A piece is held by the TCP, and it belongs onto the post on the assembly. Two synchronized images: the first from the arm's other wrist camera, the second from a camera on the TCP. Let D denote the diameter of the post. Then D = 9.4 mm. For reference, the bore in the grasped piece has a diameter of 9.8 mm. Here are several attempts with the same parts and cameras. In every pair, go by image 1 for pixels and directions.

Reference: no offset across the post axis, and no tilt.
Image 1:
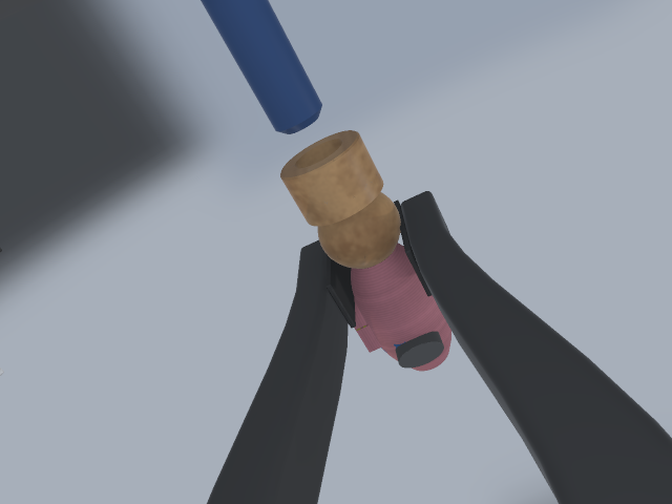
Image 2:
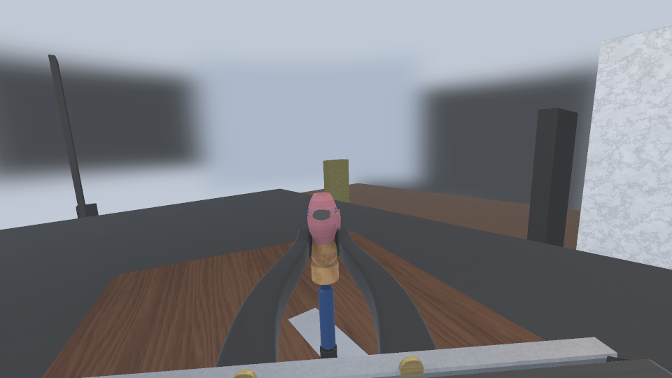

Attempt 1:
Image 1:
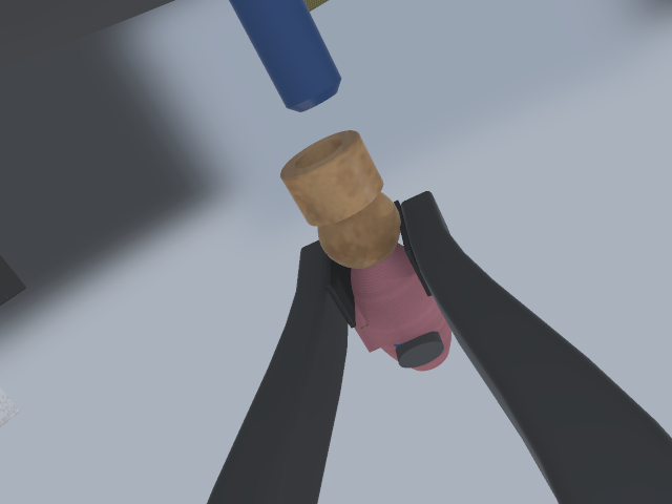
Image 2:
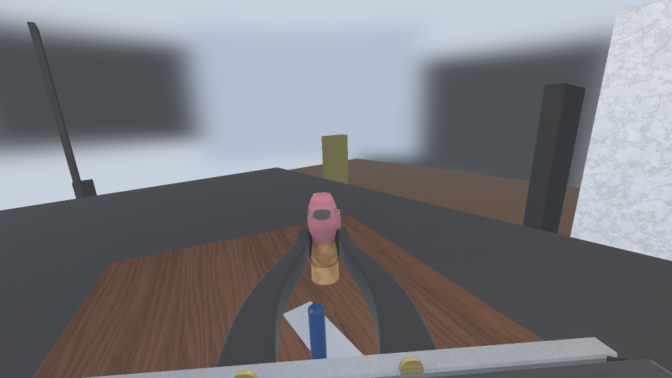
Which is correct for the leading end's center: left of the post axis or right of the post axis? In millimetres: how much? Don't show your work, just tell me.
4 mm left

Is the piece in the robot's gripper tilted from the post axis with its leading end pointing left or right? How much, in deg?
0.7° left
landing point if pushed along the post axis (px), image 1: (293, 106)
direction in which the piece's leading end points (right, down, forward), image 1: [-0.46, -0.78, -0.43]

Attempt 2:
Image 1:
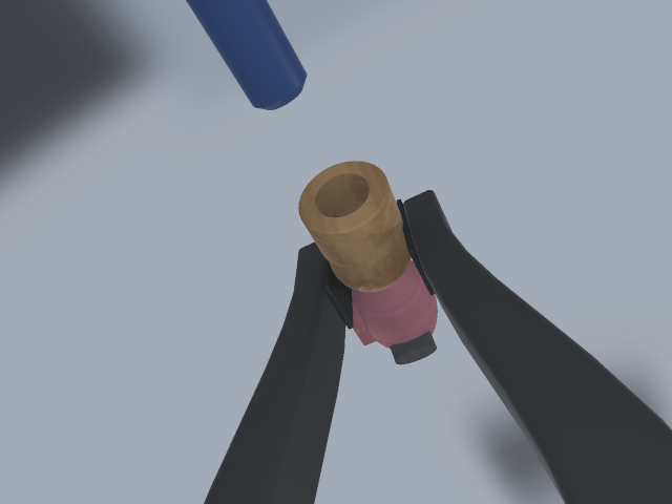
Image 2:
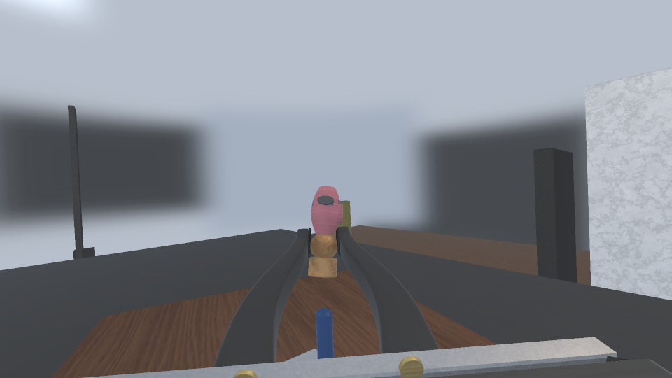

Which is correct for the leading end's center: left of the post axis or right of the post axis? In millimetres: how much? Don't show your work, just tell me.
0 mm

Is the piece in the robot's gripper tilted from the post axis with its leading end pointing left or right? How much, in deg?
3.0° right
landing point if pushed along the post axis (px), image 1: (284, 97)
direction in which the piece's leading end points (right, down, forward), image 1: [-0.33, -0.56, -0.76]

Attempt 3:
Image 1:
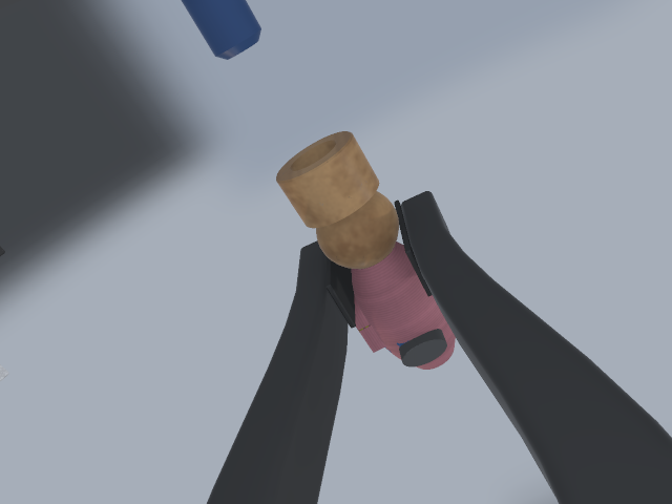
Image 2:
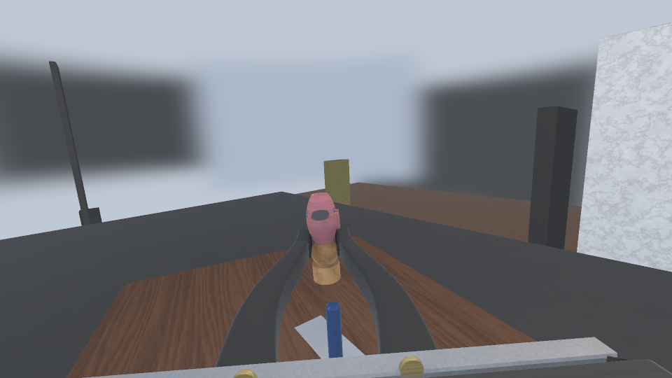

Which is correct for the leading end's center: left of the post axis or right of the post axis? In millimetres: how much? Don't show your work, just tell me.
1 mm right

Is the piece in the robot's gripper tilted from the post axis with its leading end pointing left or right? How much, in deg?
1.5° left
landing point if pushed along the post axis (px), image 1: (251, 47)
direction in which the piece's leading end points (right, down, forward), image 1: [-0.49, -0.77, -0.41]
